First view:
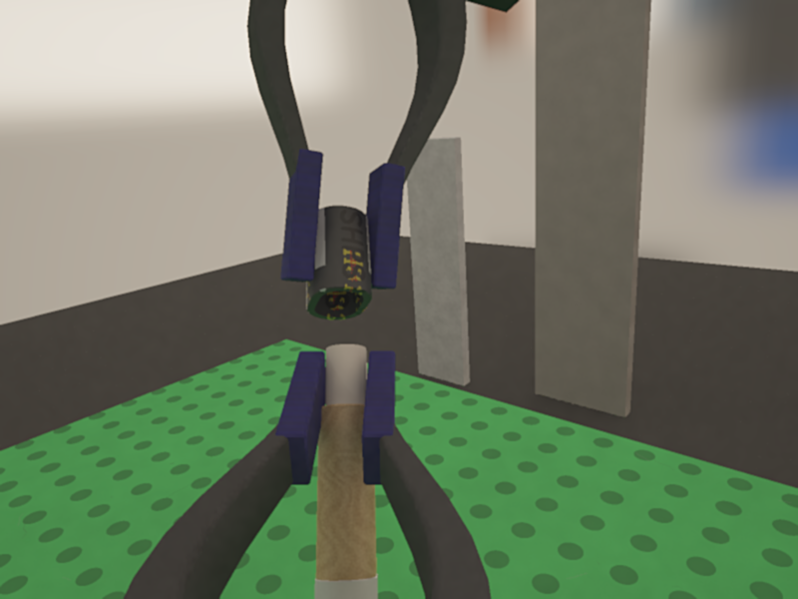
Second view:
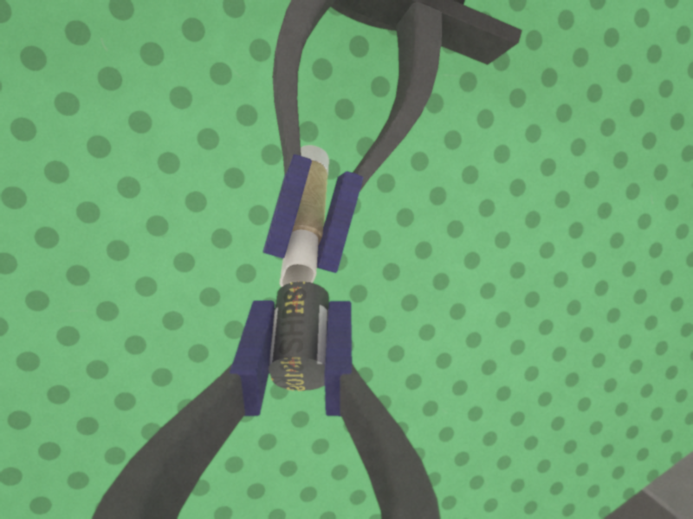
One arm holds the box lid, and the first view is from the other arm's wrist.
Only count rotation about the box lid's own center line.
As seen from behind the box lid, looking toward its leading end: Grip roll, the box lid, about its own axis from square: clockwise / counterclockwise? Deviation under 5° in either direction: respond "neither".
neither
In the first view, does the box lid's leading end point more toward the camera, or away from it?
Toward
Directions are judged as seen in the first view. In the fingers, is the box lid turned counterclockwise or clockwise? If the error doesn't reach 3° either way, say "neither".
neither
